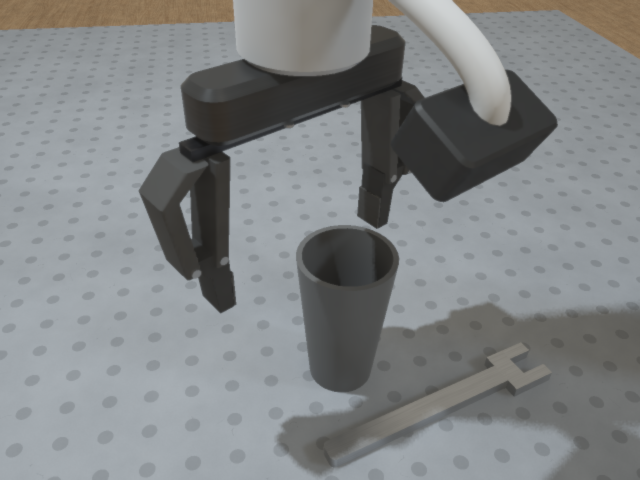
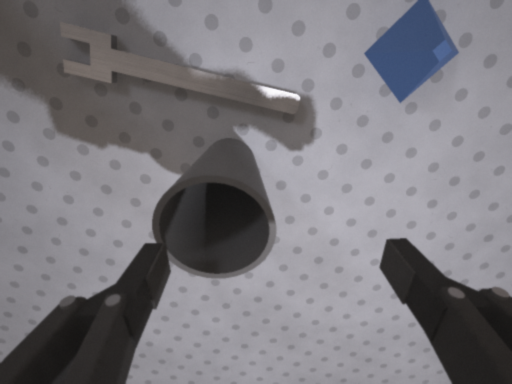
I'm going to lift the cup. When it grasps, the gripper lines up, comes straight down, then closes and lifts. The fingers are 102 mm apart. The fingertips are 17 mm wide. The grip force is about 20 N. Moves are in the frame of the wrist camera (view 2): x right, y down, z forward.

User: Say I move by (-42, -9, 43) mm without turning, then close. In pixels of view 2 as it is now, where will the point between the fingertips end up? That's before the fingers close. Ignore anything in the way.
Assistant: (205, 224)

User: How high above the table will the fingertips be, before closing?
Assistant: 70 mm

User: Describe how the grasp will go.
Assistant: It's held firmly, and lifts cleanly.

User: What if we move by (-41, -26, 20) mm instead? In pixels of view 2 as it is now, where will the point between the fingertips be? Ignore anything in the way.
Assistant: (199, 199)

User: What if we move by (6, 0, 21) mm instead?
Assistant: (283, 246)
